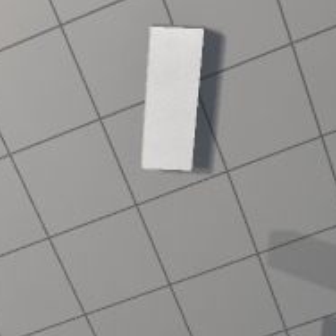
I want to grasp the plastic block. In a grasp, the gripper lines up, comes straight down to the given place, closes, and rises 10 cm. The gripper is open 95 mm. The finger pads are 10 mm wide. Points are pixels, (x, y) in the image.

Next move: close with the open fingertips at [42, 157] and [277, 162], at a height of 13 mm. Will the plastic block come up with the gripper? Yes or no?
No
